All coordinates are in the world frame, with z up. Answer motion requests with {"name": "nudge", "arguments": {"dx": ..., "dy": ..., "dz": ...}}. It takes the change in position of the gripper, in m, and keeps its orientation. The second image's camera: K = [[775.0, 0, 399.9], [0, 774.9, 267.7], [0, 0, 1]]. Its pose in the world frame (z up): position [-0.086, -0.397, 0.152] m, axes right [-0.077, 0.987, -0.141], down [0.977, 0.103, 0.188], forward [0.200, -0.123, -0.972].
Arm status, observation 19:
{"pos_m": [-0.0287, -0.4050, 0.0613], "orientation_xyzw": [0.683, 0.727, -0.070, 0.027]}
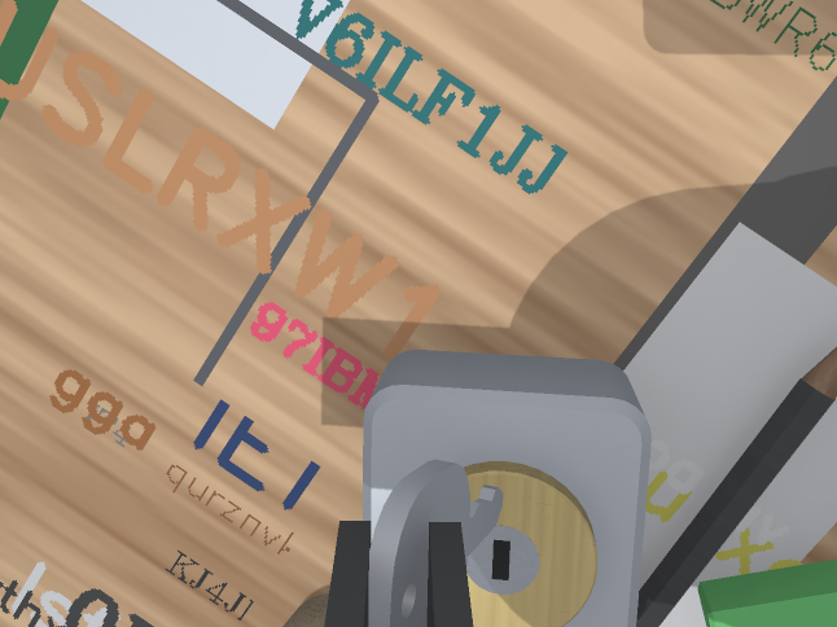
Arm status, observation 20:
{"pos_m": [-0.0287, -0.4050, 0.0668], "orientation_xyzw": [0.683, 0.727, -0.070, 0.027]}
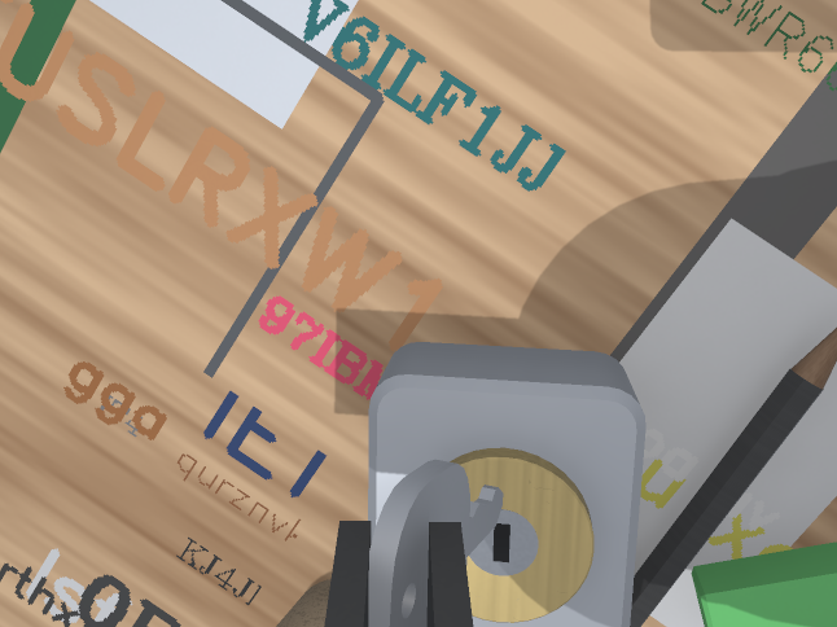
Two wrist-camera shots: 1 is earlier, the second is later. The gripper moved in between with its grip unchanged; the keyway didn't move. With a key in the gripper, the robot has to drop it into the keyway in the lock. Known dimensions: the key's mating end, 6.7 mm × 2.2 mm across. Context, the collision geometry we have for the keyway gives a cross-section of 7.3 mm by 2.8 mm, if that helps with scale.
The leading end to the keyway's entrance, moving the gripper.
{"name": "nudge", "arguments": {"dx": 0.0122, "dy": 0.0020, "dz": -0.0076}}
